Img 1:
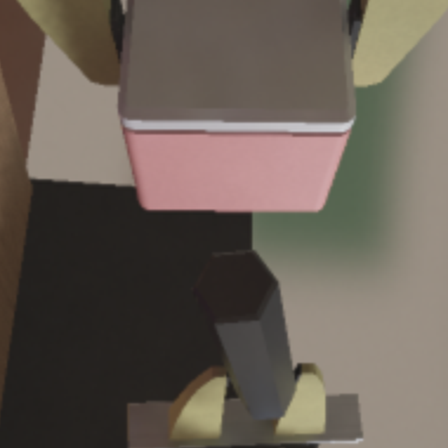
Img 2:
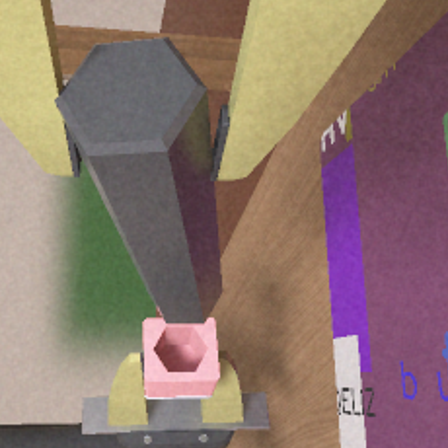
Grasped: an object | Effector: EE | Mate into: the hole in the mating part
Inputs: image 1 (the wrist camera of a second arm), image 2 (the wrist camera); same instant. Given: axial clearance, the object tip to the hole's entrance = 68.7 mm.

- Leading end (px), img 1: [234, 284]
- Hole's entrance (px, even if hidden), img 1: [232, 136]
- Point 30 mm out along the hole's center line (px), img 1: [228, 205]
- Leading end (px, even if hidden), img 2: [185, 293]
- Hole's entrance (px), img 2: [180, 348]
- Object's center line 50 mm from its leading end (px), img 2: [167, 230]
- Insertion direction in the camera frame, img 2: [0.02, 0.46, 0.89]
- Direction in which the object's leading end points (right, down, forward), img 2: [0.16, 0.35, 0.92]
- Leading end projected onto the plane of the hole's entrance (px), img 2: [175, 361]
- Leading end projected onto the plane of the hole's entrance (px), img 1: [245, 163]
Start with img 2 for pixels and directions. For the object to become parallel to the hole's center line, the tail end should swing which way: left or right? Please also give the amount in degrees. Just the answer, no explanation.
Right, 7 degrees
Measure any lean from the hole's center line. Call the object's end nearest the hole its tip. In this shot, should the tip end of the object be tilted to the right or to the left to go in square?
It should be tilted to the left.
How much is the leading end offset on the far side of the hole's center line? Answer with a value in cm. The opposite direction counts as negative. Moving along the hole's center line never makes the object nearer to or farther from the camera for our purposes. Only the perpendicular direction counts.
-0.56
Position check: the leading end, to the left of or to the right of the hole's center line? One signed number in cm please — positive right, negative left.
-0.12
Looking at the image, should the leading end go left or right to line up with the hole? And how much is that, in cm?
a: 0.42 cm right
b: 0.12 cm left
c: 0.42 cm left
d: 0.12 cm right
d
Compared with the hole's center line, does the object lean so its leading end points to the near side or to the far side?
Far side
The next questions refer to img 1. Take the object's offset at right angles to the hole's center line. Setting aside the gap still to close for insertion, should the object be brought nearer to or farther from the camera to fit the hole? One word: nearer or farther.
farther
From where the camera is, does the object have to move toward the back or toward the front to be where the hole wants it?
back
